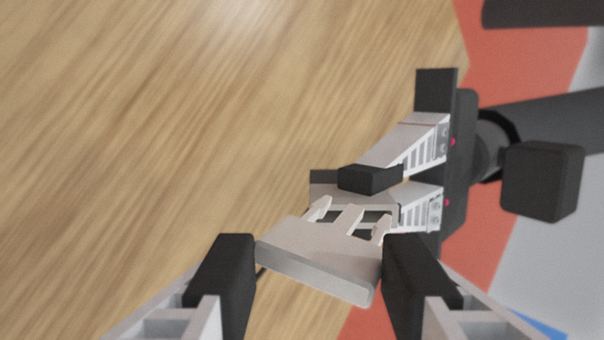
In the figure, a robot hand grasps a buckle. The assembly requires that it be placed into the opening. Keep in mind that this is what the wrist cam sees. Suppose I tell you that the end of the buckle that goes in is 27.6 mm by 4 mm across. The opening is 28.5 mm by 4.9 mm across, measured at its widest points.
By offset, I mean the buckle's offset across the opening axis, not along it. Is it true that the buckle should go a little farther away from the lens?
Yes
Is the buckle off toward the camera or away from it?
toward
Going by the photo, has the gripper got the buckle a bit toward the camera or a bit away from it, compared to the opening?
A bit toward the camera, 4 mm.
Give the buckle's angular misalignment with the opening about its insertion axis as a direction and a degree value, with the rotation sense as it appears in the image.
clockwise 11 deg
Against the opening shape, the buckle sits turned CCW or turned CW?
CW
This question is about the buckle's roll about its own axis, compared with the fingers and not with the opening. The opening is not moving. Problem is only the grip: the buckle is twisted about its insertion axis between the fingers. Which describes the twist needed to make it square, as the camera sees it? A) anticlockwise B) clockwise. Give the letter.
A
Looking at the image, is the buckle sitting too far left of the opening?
No
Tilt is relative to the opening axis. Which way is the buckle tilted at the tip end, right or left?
Right
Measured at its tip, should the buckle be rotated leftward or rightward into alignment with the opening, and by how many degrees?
Leftward, 20°
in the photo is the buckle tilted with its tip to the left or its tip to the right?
right
